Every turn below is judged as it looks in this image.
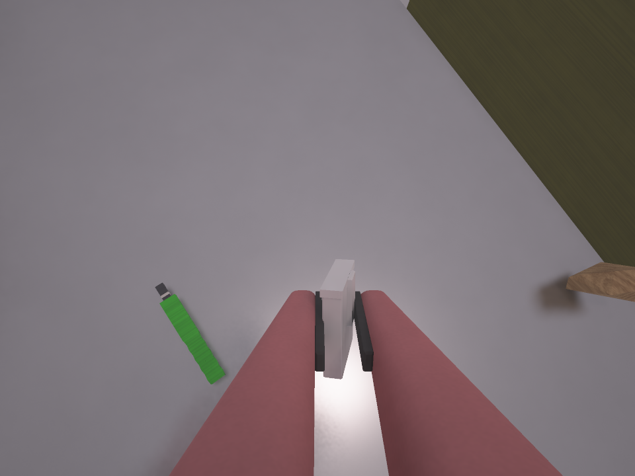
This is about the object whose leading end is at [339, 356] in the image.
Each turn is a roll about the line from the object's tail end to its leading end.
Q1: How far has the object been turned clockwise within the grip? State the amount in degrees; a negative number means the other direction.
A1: 13

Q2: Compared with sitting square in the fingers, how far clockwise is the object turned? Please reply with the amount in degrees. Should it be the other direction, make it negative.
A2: 13
